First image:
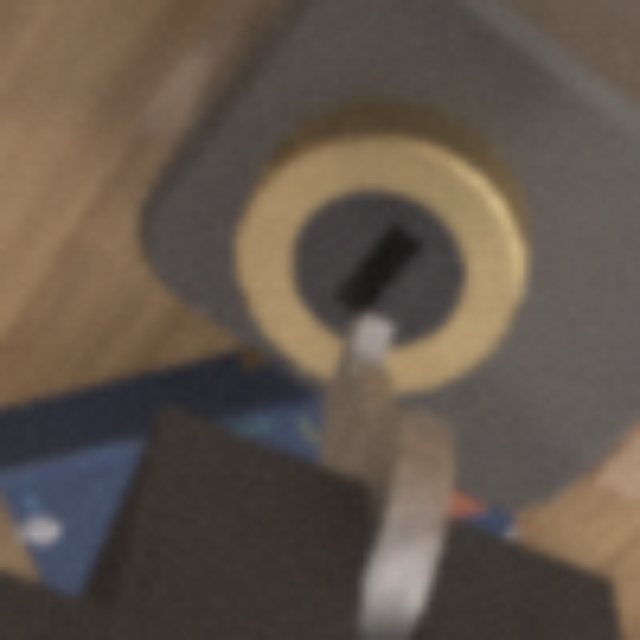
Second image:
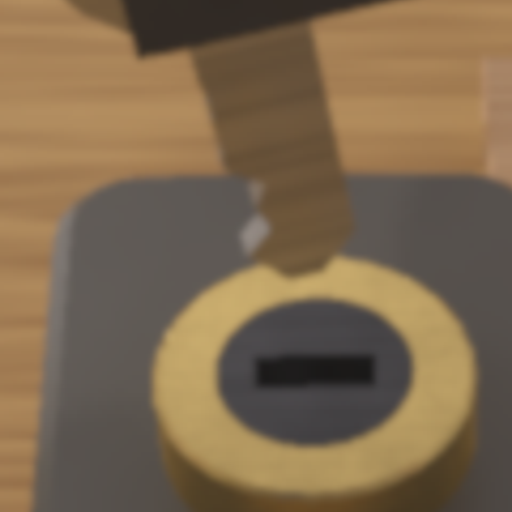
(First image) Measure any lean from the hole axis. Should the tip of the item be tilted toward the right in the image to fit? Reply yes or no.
yes
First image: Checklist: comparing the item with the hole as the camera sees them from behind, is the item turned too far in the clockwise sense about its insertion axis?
No
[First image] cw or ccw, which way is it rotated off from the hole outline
ccw
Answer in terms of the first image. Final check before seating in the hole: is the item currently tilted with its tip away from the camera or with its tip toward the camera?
It is tilted with its tip 5° away from the camera.
